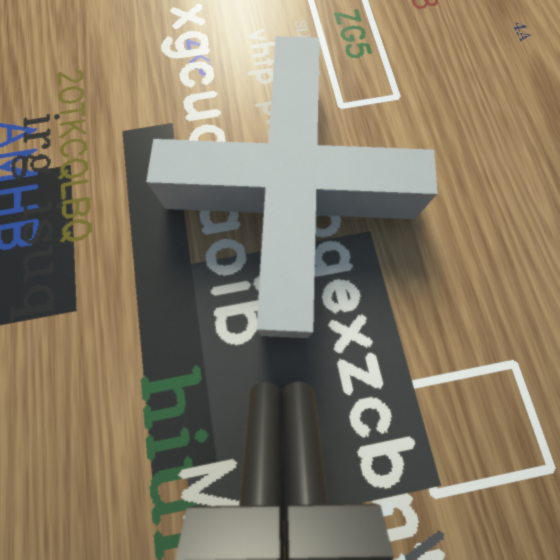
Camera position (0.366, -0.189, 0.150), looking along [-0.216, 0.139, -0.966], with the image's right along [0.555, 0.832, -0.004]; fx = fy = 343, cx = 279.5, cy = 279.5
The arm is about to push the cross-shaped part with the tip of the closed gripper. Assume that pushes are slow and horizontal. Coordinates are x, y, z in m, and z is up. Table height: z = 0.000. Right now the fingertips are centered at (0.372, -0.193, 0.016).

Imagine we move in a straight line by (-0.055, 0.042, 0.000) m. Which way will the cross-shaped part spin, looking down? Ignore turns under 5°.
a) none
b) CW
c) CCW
a

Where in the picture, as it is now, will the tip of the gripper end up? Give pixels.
(291, 219)

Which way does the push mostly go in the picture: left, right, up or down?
up
